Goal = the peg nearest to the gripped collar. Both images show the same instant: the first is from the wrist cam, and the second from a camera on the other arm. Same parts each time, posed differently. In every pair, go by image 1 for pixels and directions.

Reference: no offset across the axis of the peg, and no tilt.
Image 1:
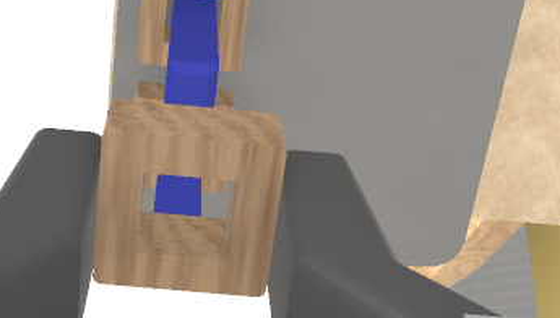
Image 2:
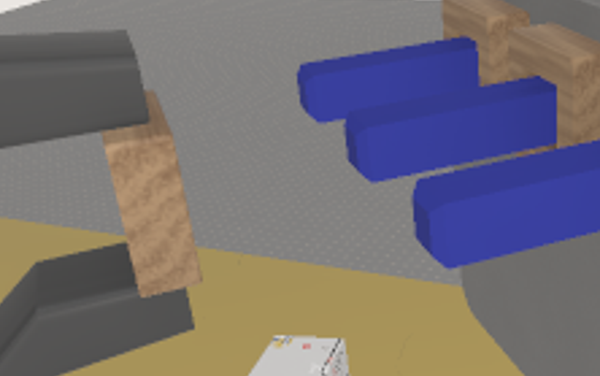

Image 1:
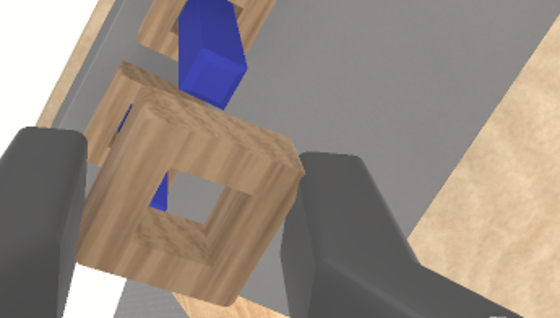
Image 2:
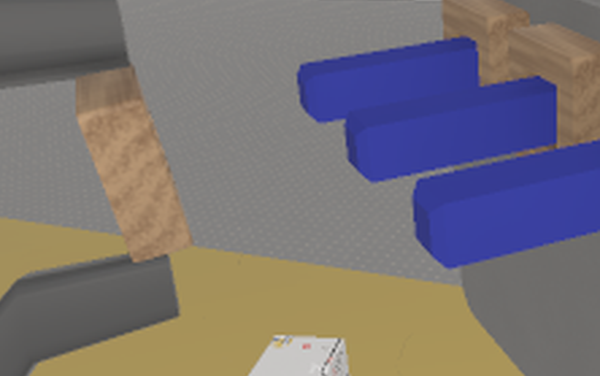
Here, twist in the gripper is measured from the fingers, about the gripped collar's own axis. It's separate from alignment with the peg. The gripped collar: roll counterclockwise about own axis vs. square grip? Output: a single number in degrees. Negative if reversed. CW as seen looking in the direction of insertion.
-20.5
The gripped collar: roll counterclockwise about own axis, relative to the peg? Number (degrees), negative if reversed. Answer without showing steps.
1.7
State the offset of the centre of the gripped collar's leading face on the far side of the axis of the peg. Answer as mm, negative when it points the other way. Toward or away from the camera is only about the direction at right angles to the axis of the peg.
1.4
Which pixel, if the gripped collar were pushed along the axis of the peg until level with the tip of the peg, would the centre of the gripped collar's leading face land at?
[182, 92]
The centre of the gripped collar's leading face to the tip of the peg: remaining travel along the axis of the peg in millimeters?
24.1 mm

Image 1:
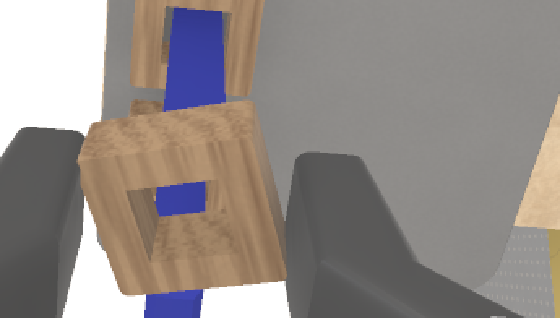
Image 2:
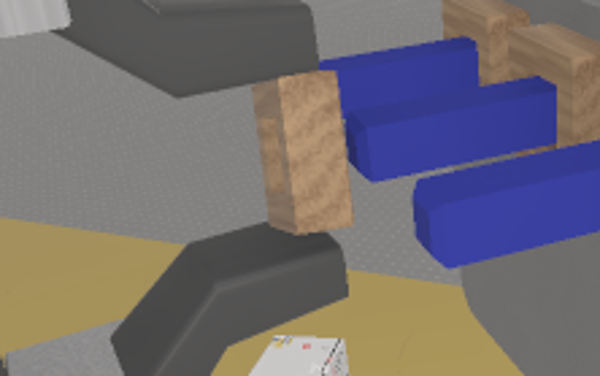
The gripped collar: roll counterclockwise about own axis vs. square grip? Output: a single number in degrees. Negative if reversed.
19.2
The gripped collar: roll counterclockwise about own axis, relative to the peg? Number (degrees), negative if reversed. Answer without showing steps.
19.2
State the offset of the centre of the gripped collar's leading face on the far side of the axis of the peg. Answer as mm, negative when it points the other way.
1.5
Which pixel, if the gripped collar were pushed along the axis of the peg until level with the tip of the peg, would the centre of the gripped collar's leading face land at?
[190, 162]
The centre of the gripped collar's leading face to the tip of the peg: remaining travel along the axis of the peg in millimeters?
2.9 mm

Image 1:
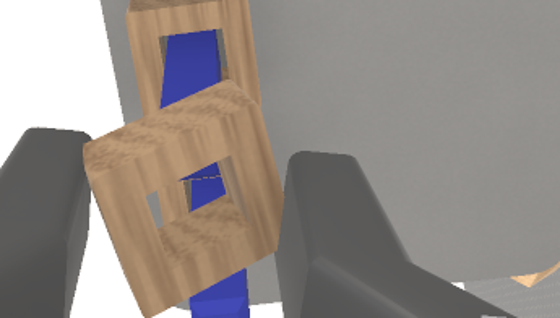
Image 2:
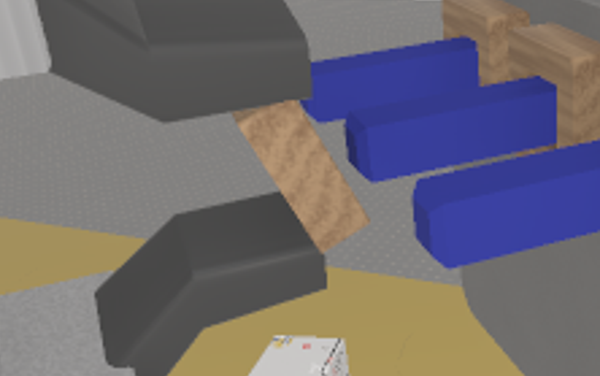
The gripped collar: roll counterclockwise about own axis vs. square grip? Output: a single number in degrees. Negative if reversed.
21.9
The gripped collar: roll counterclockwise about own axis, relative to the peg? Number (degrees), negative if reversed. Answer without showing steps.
7.4
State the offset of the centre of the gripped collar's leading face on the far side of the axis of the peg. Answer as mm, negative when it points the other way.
0.2
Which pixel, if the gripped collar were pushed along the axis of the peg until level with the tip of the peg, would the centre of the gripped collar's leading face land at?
[179, 159]
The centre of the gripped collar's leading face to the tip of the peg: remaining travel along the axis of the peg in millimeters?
4.4 mm
